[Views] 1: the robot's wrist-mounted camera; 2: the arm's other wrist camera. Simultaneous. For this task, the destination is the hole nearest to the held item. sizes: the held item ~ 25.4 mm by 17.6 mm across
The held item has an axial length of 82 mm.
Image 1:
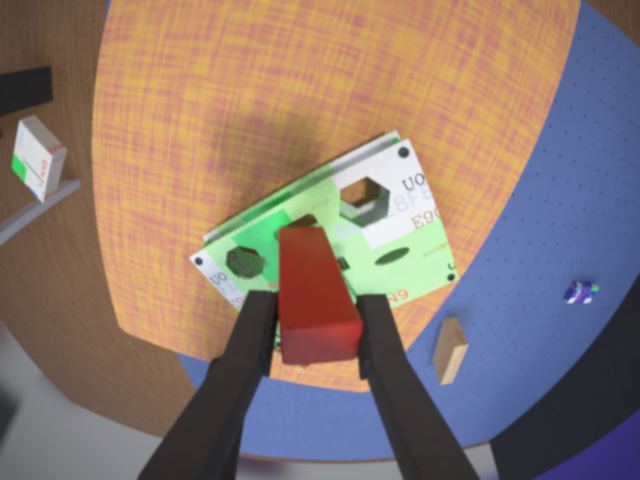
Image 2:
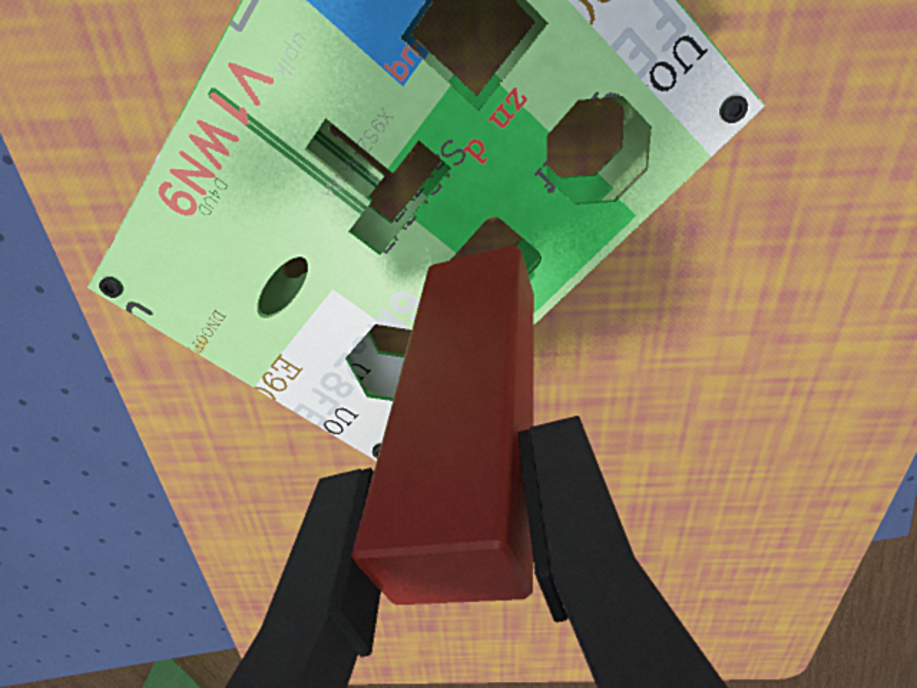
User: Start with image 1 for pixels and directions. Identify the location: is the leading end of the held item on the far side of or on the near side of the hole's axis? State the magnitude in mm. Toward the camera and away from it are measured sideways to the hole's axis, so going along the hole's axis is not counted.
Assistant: Far side, 0.1 mm

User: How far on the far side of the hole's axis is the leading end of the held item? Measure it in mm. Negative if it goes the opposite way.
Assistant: +0.1

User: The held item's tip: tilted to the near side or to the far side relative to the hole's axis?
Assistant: Far side

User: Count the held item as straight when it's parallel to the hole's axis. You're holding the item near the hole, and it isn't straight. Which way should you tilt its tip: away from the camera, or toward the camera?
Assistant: toward

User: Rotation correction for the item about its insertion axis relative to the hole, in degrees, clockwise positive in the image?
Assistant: -31.4

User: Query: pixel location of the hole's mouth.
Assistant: (299, 235)

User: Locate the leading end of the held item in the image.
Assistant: (301, 241)

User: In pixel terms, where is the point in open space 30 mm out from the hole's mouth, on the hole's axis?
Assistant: (295, 266)

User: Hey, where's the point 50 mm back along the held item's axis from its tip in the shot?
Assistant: (310, 291)

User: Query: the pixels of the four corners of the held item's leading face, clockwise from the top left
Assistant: (279, 228), (322, 227), (322, 253), (280, 254)

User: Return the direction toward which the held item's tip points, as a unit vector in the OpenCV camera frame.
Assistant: [-0.13, -0.40, 0.91]

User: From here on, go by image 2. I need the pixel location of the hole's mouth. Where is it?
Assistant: (486, 271)

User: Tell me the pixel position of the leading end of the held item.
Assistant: (481, 280)

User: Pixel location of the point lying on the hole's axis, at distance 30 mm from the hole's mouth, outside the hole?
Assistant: (489, 324)

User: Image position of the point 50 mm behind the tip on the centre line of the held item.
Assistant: (462, 424)

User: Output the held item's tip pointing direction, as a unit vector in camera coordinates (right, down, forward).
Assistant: [0.11, -0.66, 0.75]

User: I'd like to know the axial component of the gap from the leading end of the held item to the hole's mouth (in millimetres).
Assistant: 5.9 mm

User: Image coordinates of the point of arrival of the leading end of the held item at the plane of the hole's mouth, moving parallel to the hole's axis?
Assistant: (480, 272)

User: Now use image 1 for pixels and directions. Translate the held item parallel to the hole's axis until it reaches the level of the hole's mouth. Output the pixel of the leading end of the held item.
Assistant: (302, 235)

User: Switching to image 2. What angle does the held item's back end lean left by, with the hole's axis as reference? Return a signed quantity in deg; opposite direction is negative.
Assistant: +6.1

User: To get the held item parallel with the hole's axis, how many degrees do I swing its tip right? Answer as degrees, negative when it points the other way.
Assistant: -6.1

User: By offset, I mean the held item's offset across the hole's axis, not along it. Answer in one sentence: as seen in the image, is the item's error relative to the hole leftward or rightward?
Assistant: Its error is leftward.

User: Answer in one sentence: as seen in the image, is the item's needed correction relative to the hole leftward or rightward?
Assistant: Its needed correction is rightward.
